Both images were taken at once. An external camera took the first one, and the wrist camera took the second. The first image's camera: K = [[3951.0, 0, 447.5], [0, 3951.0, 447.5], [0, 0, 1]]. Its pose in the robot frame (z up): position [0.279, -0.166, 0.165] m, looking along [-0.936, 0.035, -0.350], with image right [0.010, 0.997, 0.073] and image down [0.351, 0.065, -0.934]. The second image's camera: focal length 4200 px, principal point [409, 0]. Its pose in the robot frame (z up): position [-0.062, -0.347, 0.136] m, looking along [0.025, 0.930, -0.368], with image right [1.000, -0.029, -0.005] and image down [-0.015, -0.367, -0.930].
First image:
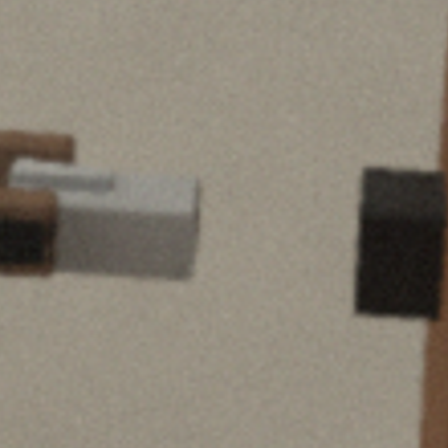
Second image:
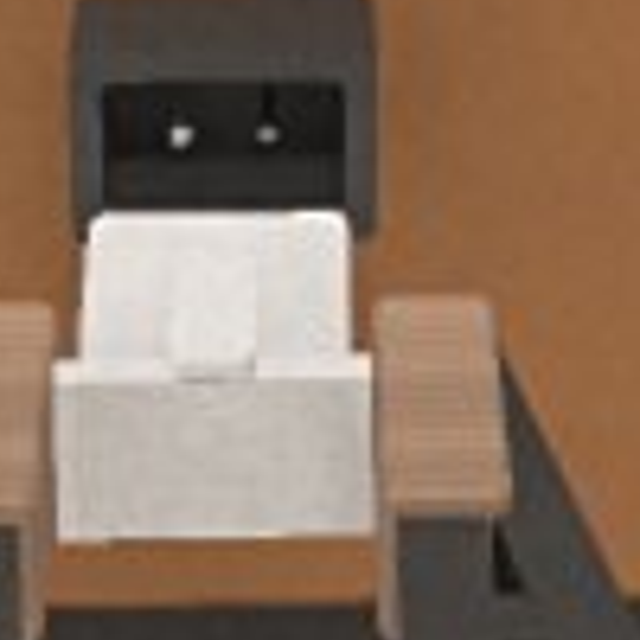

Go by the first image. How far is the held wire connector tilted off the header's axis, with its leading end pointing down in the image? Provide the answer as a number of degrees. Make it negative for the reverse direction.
0
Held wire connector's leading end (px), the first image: [196, 229]
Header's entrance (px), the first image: [357, 239]
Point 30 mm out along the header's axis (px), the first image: [29, 218]
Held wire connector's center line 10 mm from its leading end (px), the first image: [87, 221]
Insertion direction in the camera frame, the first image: [1.00, 0.06, 0.03]
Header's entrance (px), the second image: [223, 147]
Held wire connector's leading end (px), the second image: [219, 279]
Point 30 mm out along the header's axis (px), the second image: [215, 439]
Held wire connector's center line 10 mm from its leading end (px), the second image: [216, 381]
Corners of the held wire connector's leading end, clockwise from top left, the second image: [89, 213], [347, 209], [348, 345], [94, 349]
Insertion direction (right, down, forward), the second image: [-0.03, -0.37, 0.93]
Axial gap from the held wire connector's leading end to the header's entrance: 14.7 mm
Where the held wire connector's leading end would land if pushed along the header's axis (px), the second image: [223, 147]
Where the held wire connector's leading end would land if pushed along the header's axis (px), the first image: [357, 239]
